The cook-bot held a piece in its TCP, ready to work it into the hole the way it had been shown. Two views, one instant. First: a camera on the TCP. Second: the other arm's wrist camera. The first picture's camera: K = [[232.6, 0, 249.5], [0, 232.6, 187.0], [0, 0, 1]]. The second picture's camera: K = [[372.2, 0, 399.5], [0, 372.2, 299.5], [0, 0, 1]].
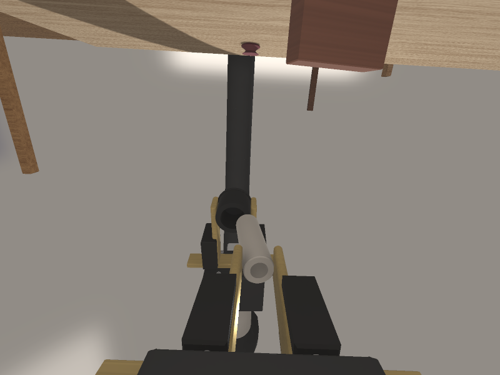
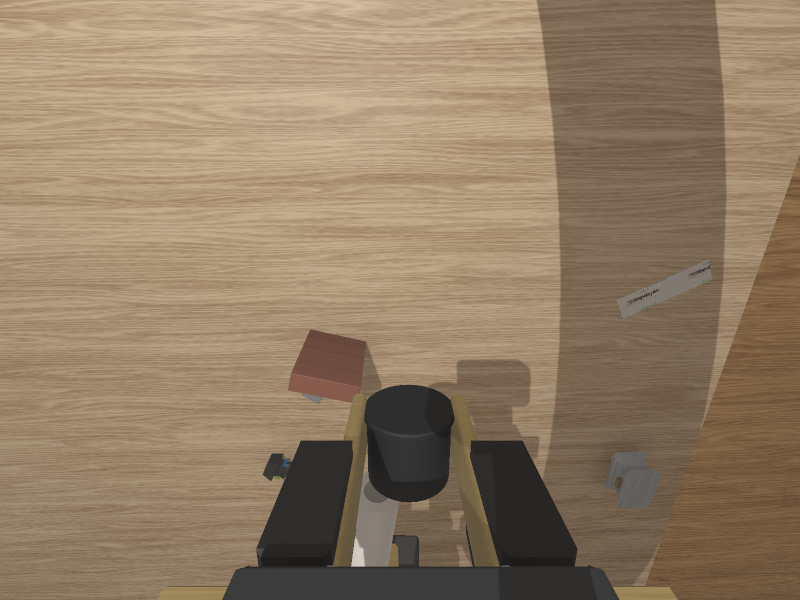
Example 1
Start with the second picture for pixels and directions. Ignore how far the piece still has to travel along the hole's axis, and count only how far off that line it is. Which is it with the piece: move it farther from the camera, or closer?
Move it closer to the camera, 1.7 mm.
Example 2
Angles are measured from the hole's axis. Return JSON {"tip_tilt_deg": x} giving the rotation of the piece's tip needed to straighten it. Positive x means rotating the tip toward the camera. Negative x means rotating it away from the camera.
{"tip_tilt_deg": -9}
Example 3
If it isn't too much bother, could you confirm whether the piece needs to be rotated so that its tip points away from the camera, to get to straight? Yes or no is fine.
Yes
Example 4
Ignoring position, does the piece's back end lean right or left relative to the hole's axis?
left
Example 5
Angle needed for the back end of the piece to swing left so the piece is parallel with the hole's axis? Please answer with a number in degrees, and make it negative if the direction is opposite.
-6
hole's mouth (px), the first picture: (233, 218)
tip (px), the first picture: (247, 224)
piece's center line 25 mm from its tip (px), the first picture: (250, 238)
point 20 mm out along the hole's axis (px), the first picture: (231, 231)
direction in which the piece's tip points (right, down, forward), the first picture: [-0.13, -0.29, 0.95]
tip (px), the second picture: (376, 490)
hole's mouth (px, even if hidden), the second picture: (408, 470)
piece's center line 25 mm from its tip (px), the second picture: (371, 528)
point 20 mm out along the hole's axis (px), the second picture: (408, 508)
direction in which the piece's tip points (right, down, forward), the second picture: [0.12, -0.90, -0.42]
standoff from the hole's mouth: 11.9 mm
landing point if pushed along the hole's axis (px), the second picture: (376, 467)
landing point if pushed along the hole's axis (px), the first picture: (247, 217)
